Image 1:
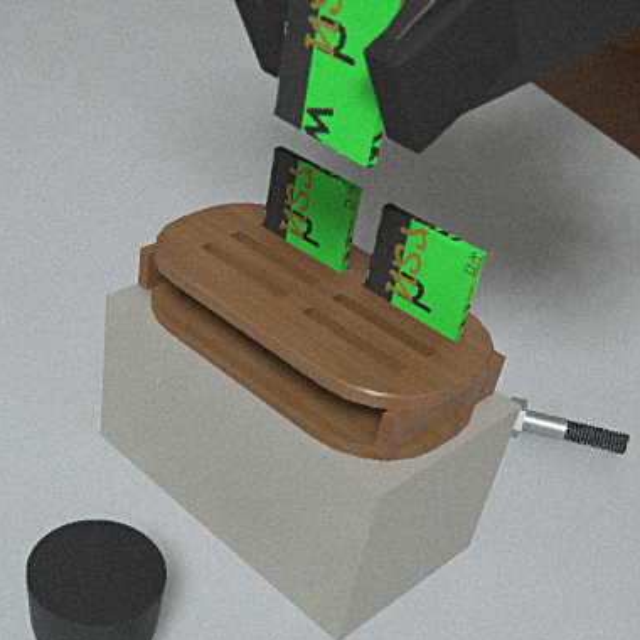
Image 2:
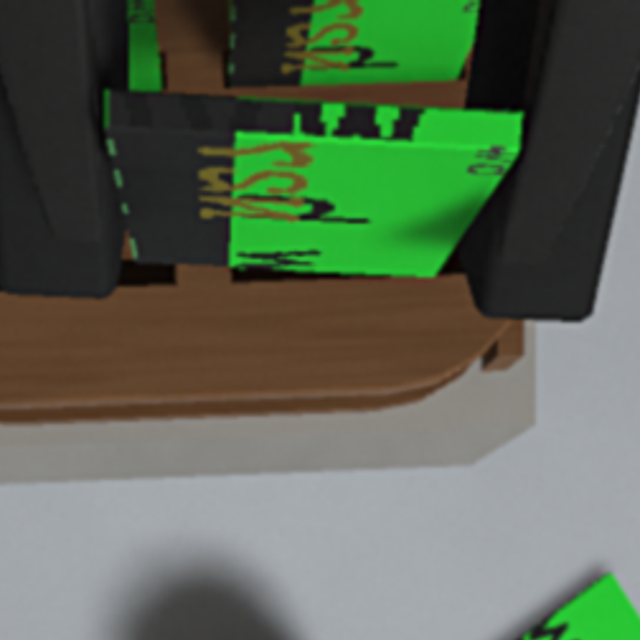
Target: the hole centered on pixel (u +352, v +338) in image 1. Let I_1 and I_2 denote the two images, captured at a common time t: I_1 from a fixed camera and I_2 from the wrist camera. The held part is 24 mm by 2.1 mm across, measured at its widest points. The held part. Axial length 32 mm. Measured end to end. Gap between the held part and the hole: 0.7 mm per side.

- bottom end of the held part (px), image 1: (322, 139)
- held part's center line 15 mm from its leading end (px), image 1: (336, 54)
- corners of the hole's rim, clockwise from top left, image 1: (300, 311), (312, 306), (407, 367), (396, 373)
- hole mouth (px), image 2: (348, 261)
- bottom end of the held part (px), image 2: (285, 255)
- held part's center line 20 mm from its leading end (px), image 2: (300, 181)
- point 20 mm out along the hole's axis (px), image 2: (369, 205)
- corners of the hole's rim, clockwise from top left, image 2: (229, 247), (466, 238), (466, 274), (230, 283)
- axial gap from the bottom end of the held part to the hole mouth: 40.6 mm
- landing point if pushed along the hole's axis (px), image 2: (265, 353)
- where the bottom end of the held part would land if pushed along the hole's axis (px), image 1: (288, 331)
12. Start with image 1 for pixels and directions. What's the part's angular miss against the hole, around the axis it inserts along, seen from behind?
5 degrees clockwise
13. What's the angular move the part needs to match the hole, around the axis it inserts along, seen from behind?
5 degrees counterclockwise
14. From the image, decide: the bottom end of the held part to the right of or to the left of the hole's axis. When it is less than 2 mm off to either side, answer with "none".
left
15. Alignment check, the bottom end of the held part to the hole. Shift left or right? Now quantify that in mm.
right, 12.7 mm
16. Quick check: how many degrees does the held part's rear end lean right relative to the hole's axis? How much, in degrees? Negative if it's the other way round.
-1
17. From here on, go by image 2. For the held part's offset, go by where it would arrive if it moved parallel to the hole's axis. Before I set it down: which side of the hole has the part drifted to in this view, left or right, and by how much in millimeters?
Left, 8.9 millimeters
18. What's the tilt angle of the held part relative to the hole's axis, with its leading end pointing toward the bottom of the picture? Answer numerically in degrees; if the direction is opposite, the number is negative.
-1
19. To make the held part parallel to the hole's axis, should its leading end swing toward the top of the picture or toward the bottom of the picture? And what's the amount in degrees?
down, 1°
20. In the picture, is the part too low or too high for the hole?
It's too low in the picture.
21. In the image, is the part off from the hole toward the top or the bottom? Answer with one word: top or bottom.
bottom
